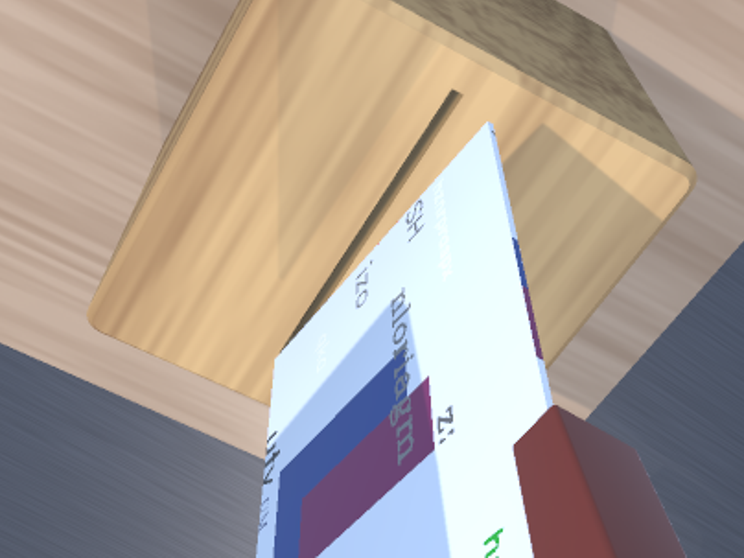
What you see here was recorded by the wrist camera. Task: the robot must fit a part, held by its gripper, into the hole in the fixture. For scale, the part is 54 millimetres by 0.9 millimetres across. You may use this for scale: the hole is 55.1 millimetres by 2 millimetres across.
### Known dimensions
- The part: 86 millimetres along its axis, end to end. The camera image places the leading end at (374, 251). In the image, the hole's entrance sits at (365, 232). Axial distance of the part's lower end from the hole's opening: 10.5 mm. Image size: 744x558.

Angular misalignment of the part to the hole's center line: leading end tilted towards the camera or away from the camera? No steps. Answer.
towards

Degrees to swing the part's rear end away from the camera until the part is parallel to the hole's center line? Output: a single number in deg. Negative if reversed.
-8

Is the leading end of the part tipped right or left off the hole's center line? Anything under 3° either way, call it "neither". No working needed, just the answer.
neither

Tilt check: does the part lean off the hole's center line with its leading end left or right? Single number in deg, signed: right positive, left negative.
-1

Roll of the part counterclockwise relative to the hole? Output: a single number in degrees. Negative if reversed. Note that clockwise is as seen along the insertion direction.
-5

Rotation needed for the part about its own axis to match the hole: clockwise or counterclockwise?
counterclockwise

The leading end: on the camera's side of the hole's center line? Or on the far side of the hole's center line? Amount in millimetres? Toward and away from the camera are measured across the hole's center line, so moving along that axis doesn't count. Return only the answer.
camera's side, 3.4 mm

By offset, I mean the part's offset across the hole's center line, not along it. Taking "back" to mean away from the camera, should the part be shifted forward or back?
back
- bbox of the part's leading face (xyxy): [279, 127, 486, 355]
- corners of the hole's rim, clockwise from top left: (450, 90), (462, 96), (290, 356), (280, 351)
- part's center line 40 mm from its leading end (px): (380, 491)
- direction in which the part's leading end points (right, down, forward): [-0.01, -0.54, 0.84]
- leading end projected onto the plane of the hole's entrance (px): (374, 214)
